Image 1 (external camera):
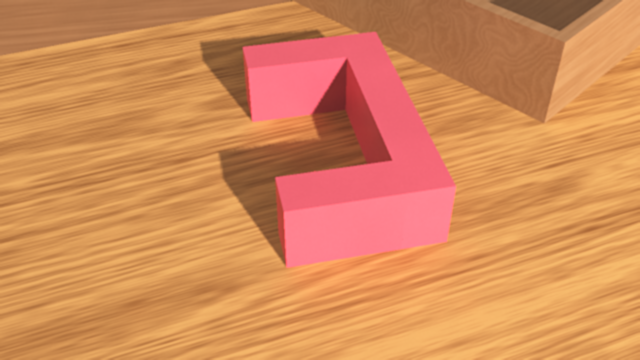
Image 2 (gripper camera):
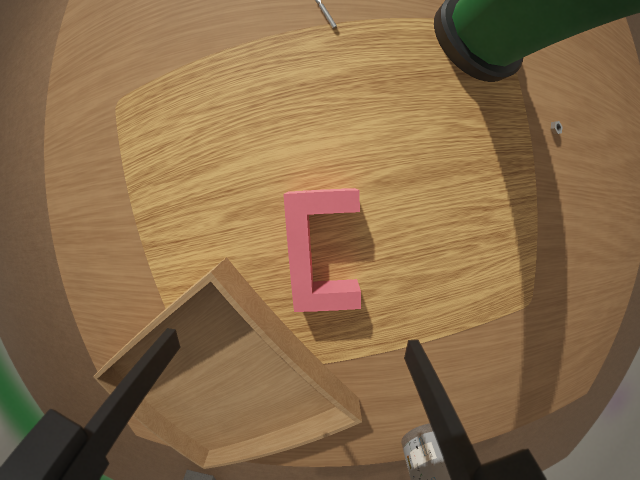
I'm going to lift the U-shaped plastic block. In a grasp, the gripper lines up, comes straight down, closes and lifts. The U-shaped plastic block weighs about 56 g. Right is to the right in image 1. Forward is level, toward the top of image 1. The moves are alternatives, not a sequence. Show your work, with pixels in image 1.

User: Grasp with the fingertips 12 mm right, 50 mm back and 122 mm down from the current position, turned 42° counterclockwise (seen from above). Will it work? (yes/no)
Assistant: Open fingertips: (331, 330) and (497, 167)
Their height above the table: 6 mm
Way in: clear.
The fingers overlap it by 18 mm from their tips.
They only catch its edge, so the first finger pushes it aside.
Answer: no

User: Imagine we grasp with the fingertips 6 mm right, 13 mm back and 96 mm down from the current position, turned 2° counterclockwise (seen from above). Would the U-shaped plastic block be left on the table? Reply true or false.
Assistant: Open fingertips: (261, 117) and (528, 88)
Their height above the table: 32 mm
Way in: clear.
Between the pads: nothing. They close 7 mm short of it.
Answer: true

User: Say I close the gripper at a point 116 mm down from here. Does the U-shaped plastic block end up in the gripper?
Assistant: Open fingertips: (250, 136) and (497, 114)
Their height above the table: 12 mm
Way in: clear.
The fingers overlap it by 12 mm from their tips.
Width at the pads: 15 mm
Once gripped, the pads press on it head-on.
Weight: about 56 g
Center of mass: (355, 133), 12 mm horizontally from the middle of where it's gripped
The pads can hold that.
Answer: Yes

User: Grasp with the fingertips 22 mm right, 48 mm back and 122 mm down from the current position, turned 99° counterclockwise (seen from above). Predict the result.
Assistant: Open fingertips: (401, 145) and (522, 348)
Their height above the table: 7 mm
Way in: a finger hits the U-shaped plastic block at (410, 98).
Answer: A finger hits the U-shaped plastic block on the way in.
